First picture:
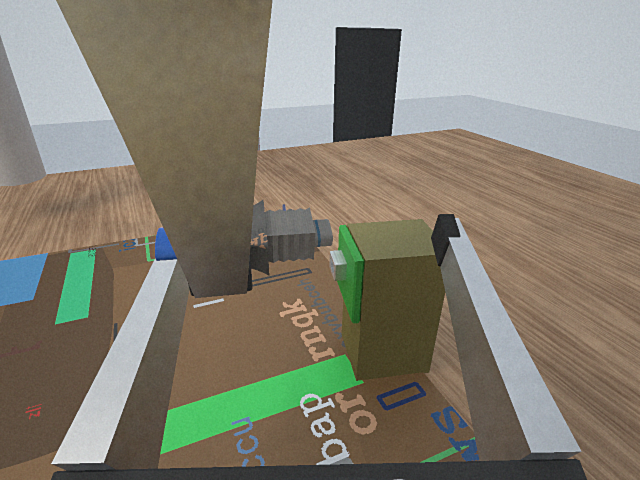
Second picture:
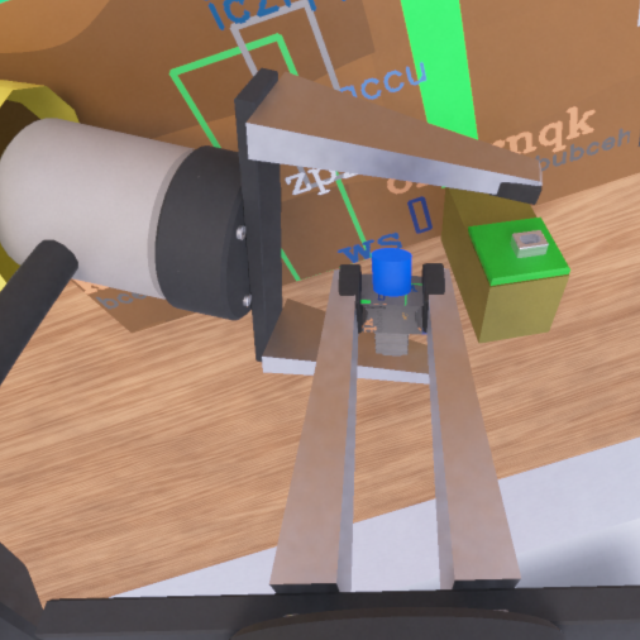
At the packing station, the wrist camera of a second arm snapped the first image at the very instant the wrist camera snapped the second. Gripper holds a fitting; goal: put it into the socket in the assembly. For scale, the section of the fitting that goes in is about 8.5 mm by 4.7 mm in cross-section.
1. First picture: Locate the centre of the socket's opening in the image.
[332, 265]

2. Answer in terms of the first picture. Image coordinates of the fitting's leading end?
[330, 232]

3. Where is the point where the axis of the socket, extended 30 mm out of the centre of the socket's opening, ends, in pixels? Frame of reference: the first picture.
[274, 270]

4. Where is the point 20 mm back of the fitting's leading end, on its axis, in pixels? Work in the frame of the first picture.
[258, 237]

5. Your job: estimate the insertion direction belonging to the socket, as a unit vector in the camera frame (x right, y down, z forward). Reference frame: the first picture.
[0.98, -0.07, 0.16]

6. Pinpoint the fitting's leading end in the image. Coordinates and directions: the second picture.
[392, 350]

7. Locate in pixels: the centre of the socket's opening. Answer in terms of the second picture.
[530, 238]

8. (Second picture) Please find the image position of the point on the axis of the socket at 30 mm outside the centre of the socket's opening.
[544, 185]

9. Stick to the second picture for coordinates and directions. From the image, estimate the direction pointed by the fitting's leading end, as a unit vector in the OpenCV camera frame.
[-0.01, 0.65, 0.76]

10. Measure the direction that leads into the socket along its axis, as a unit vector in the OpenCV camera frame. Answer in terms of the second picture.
[-0.01, 0.65, 0.76]

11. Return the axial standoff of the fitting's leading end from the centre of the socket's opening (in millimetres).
17 mm

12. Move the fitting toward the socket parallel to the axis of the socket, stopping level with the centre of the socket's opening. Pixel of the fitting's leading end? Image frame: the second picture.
[393, 376]

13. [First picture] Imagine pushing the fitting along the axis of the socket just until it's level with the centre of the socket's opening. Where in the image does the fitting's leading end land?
[387, 228]

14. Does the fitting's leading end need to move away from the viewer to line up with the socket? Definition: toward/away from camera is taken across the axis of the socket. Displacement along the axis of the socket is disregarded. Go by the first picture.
Yes

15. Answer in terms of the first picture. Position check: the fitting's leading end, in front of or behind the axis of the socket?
In front

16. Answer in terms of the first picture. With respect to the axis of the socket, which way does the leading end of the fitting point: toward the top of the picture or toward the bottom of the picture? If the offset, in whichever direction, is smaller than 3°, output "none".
none

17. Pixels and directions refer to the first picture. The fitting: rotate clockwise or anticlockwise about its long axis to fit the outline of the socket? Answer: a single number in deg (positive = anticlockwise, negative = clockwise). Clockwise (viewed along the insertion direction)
14.9
